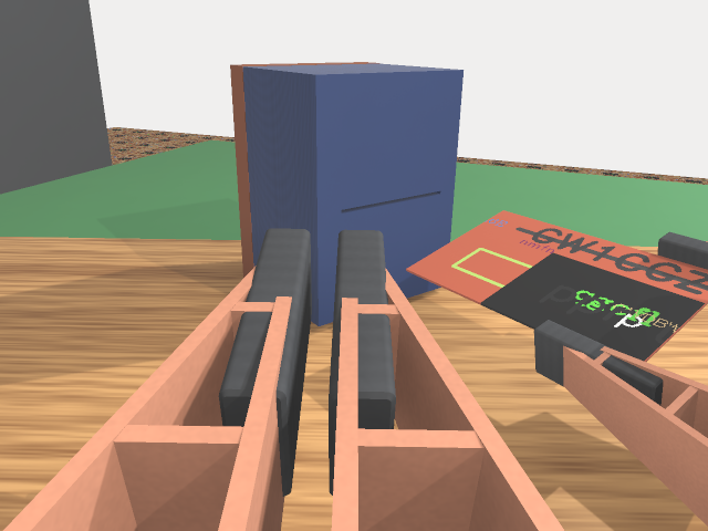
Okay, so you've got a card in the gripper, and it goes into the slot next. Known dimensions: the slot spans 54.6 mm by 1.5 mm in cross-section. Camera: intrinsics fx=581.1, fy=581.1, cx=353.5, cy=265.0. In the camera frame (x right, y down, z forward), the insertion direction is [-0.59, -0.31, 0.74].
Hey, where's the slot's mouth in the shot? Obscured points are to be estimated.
(394, 201)
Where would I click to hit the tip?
(457, 238)
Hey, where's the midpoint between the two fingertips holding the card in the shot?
(606, 297)
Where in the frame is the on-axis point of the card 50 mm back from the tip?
(572, 280)
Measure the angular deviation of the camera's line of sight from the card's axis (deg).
51°
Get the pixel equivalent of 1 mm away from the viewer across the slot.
1.7
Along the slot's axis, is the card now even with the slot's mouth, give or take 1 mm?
no
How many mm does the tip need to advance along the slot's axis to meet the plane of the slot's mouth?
35.5 mm
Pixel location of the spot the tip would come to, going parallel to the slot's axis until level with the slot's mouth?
(397, 216)
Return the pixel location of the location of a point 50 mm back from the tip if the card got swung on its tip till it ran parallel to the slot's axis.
(570, 281)
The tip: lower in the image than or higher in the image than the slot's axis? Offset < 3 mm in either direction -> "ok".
lower
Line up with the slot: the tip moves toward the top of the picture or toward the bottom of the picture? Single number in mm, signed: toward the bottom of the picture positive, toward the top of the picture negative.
-5.5
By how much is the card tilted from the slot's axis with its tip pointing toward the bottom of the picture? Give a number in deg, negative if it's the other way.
0
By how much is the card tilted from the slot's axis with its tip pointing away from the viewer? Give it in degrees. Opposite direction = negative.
-1
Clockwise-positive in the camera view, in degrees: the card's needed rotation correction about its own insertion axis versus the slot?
14°
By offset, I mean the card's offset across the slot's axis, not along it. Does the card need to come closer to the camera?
Yes.
